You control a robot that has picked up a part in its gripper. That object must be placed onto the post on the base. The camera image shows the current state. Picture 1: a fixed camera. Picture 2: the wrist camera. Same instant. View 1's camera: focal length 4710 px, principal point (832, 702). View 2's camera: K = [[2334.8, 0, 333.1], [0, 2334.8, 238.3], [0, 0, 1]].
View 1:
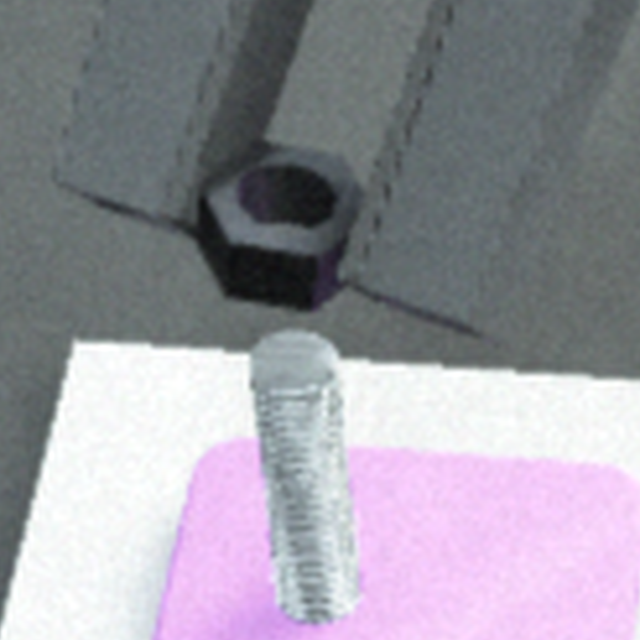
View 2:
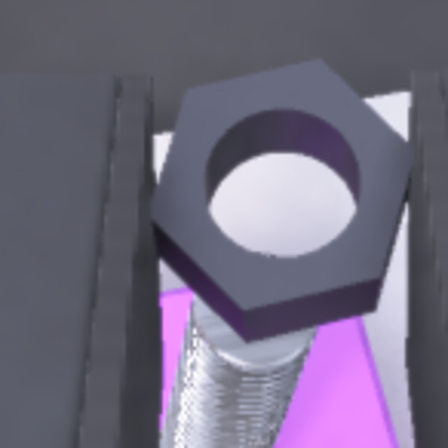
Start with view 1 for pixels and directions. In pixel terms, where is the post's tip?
(292, 360)
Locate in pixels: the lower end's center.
(280, 257)
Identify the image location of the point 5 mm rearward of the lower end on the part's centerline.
(285, 213)
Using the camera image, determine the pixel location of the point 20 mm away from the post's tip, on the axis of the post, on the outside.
(273, 194)
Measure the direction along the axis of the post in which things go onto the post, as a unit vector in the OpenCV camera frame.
[-0.01, 0.63, 0.78]
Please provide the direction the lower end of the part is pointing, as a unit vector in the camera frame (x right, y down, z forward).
[-0.16, 0.66, 0.73]
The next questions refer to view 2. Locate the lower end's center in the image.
(282, 222)
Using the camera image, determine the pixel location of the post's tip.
(257, 307)
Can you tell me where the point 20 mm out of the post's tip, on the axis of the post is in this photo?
(299, 166)
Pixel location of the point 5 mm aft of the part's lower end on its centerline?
(282, 193)
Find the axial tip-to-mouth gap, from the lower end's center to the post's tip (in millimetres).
12.7 mm
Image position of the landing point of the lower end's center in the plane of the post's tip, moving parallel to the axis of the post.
(257, 307)
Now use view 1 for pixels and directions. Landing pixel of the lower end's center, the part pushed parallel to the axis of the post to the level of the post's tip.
(292, 360)
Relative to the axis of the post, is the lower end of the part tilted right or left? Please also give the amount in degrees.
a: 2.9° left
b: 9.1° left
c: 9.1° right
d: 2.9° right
b
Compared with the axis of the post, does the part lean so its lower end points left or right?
left
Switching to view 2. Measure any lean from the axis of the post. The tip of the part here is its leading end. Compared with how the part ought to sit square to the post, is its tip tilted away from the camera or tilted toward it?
Away from the camera
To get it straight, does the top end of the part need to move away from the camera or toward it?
Away
